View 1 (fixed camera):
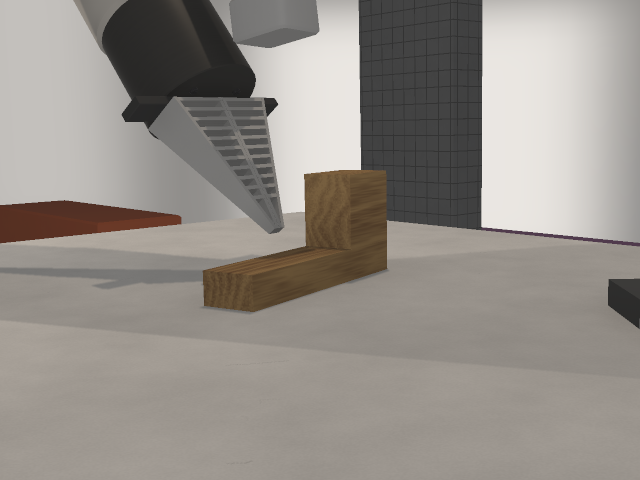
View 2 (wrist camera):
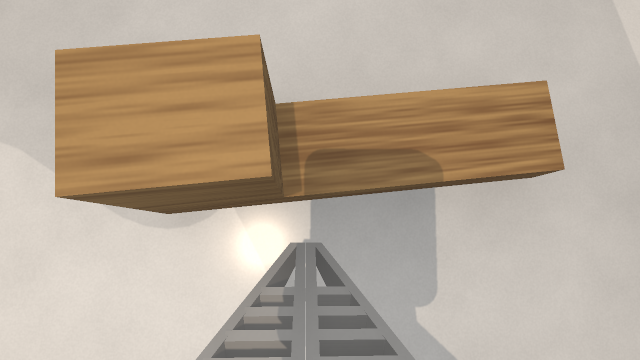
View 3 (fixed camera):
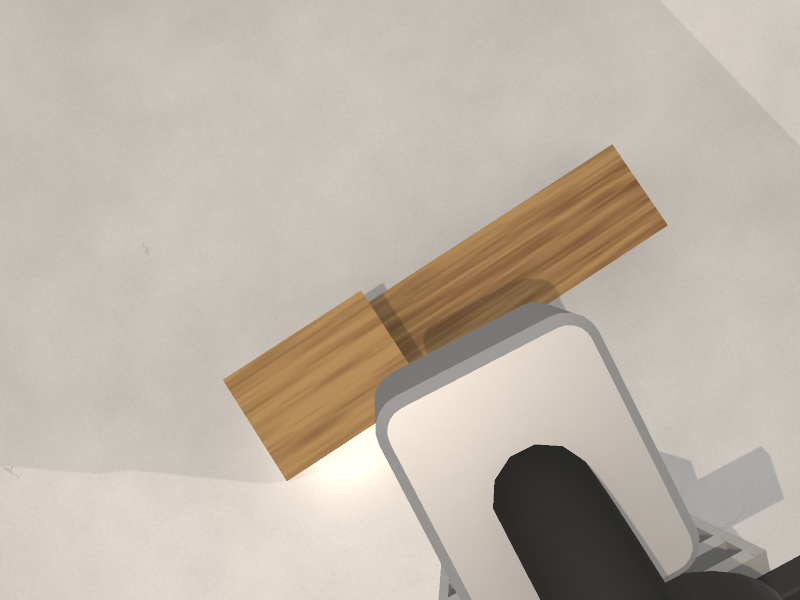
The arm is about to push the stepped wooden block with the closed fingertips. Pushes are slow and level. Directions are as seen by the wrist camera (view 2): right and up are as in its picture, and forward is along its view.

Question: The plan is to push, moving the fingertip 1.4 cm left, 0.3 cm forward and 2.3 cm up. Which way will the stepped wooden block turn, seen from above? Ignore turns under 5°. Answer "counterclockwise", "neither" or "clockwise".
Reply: clockwise

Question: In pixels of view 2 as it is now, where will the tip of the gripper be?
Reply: (255, 164)

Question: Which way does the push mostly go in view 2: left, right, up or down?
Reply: up

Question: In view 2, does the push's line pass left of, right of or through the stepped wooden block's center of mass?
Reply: Left of it
